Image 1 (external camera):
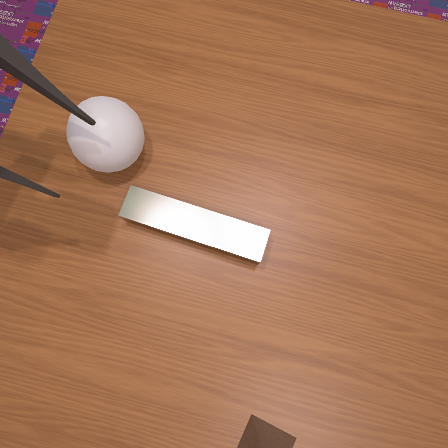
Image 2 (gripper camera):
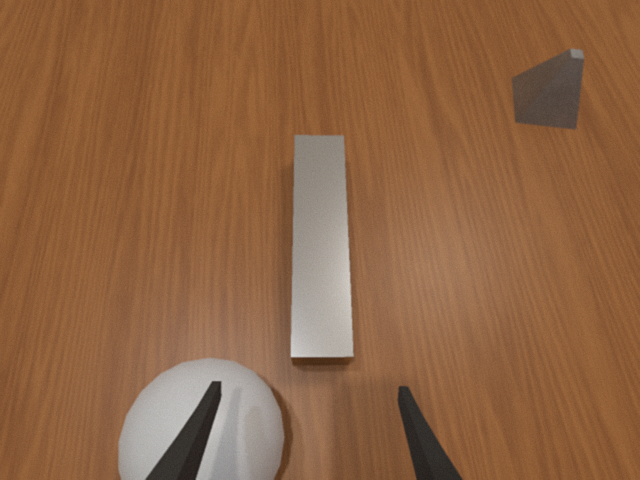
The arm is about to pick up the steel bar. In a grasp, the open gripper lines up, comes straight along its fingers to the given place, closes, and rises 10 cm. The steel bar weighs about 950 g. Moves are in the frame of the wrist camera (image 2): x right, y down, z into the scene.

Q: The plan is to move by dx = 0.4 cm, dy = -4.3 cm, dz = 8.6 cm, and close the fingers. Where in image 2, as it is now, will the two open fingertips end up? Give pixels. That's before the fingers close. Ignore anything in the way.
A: [264, 255] and [376, 258]

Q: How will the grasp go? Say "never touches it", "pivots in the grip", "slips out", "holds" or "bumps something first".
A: never touches it

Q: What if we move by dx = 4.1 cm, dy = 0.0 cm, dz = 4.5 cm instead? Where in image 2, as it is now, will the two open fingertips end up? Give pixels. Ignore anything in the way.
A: [336, 353] and [471, 357]

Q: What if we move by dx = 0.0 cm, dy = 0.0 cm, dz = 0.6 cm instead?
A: [225, 382] and [395, 387]

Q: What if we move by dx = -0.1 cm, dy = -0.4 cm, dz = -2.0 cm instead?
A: [202, 399] and [407, 404]

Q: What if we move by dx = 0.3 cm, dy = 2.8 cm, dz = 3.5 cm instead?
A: [247, 425] and [390, 429]

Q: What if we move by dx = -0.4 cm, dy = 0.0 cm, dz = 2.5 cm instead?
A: [226, 366] and [377, 370]

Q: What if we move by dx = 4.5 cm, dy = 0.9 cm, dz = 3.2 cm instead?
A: [347, 382] and [492, 386]
